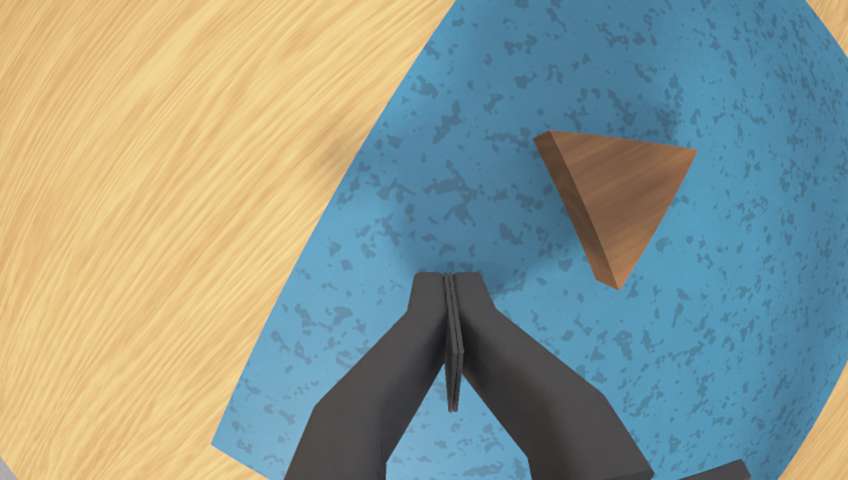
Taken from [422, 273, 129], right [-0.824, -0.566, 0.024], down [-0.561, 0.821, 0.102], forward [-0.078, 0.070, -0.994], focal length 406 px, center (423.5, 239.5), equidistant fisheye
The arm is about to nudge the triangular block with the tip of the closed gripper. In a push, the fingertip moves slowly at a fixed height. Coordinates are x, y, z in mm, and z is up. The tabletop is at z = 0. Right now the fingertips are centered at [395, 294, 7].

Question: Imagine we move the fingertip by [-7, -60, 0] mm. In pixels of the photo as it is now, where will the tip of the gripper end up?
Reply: [571, 159]

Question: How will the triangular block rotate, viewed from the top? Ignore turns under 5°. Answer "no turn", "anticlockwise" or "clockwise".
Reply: clockwise

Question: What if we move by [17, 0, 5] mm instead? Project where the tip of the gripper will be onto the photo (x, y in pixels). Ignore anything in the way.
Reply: [400, 275]

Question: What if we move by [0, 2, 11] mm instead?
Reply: [446, 316]
